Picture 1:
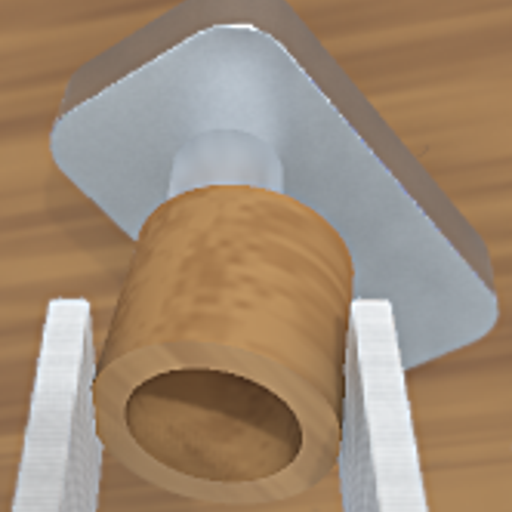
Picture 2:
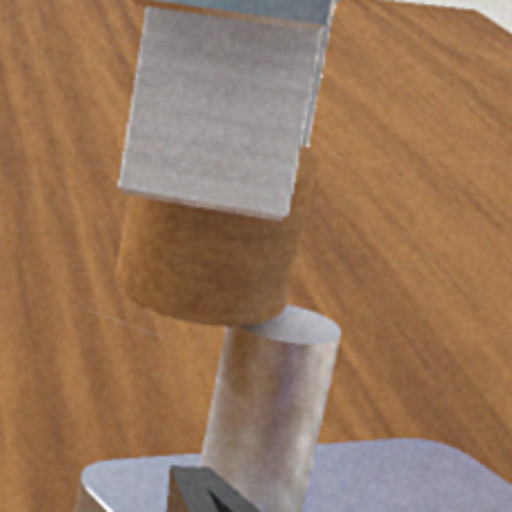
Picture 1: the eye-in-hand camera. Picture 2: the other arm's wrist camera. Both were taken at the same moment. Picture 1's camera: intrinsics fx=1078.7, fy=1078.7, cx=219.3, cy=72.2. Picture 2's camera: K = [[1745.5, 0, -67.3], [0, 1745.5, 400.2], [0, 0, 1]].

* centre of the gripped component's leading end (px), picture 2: (200, 289)
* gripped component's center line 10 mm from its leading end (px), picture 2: (213, 225)
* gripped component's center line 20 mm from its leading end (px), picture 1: (215, 414)
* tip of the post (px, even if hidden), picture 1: (210, 332)
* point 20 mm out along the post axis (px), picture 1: (194, 479)
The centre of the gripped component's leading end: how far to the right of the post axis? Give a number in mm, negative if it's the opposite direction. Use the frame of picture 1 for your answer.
3.1
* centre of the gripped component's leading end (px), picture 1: (243, 266)
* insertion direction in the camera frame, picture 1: [0.08, -0.57, 0.82]
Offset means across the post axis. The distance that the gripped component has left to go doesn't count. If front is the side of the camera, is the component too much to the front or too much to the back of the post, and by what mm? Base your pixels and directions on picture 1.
Too much to the front, 12.9 mm.
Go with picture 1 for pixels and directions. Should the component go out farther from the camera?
Yes
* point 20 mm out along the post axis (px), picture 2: (312, 185)
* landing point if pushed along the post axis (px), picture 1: (244, 258)
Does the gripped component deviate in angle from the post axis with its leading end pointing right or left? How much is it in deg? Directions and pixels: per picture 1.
right, 5 degrees
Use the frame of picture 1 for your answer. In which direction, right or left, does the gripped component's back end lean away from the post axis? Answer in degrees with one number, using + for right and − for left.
-5
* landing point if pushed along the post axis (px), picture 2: (199, 296)
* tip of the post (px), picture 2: (284, 322)
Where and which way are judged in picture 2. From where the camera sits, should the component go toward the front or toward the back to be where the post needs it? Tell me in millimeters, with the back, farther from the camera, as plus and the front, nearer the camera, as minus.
-4.5 mm
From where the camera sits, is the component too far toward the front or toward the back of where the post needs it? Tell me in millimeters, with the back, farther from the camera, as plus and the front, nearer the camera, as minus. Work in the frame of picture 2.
+4.5 mm
